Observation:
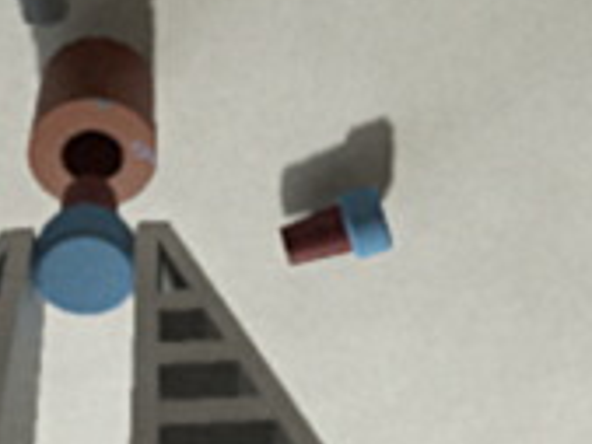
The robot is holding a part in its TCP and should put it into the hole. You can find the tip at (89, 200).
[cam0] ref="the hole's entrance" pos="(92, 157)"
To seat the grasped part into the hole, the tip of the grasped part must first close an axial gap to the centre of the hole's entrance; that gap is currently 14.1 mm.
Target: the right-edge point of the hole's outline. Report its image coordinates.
(124, 159)
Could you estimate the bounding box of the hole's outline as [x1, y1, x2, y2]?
[60, 129, 124, 183]
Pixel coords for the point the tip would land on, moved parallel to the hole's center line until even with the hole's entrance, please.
(92, 155)
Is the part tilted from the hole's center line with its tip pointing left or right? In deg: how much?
left, 0.3°
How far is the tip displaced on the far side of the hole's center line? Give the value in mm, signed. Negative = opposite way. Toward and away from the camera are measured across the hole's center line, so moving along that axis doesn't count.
-0.4
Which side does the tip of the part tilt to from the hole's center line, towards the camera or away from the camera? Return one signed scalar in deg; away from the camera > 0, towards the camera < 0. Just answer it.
7.3
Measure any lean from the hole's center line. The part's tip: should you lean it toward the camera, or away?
toward
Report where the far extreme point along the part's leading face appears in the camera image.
(88, 223)
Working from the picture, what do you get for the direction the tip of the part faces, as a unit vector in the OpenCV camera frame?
[0.02, -0.53, 0.85]
